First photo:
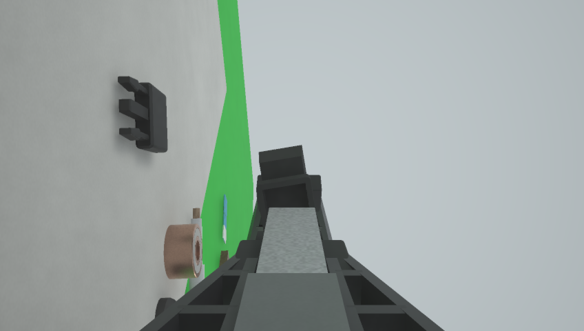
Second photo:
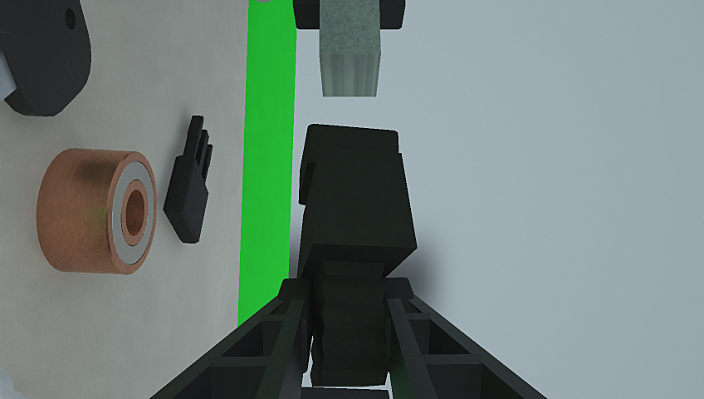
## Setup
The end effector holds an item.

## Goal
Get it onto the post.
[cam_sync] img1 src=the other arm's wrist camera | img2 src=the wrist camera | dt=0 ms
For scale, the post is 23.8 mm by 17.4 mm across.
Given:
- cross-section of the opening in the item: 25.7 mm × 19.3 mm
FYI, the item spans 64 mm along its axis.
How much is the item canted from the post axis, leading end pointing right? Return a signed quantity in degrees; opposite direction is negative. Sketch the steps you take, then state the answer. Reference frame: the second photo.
Leading end at [345, 152]
50 mm back along its center line: [345, 327]
If it were straight, that would be at [346, 328]
The difference has a component of 0.8 px left
At about 3.85 px/mm, that's 0.8 / 3.85 = 0.2 mm
Its tail end leans asin(0.2 / 50) = 0° that way
Answer: 0

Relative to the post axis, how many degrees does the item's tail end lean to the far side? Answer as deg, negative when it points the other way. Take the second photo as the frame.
-4

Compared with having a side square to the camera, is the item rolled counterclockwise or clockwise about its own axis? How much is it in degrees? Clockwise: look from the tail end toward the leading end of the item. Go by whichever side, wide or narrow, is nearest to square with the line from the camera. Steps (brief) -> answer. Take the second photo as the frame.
Across its leading end, its midline runs from [303, 149] to [386, 155]
Square to the camera, that would run from [303, 152] to [387, 152]
So it's rolled about 9° clockwise
Answer: clockwise, 9°

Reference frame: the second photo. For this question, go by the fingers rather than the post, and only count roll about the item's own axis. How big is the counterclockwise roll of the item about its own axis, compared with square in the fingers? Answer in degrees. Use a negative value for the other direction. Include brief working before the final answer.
Across its leading end, its midline runs from [303, 149] to [386, 155]
Square in the fingers, that would run from [303, 152] to [387, 152]
So it's rolled about 9° clockwise
Answer: -9

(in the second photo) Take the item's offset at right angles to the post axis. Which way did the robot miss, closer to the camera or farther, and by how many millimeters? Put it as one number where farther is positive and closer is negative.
+1.9 mm

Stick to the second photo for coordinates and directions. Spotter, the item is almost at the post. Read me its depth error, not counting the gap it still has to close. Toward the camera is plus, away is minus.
-1.9 mm

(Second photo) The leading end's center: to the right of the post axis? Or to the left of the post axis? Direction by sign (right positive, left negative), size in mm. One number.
-1.5

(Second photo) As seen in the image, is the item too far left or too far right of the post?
Too far left

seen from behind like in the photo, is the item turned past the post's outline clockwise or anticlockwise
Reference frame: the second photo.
clockwise

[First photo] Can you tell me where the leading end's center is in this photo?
[288, 214]

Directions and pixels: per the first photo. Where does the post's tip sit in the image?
[292, 237]

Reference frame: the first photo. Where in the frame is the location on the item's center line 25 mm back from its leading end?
[288, 203]

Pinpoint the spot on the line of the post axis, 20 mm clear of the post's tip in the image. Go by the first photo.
[292, 221]

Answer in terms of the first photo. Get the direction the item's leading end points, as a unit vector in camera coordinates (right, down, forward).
[0.00, 0.10, -0.99]

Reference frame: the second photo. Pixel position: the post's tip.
[349, 77]

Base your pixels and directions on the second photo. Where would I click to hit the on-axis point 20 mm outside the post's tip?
[350, 137]

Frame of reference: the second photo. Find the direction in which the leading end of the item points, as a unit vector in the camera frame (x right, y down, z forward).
[-0.01, -0.93, 0.37]

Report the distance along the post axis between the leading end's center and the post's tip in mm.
24.0 mm

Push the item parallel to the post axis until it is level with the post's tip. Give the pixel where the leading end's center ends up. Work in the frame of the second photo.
[344, 80]

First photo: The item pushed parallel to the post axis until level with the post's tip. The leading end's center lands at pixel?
[288, 232]
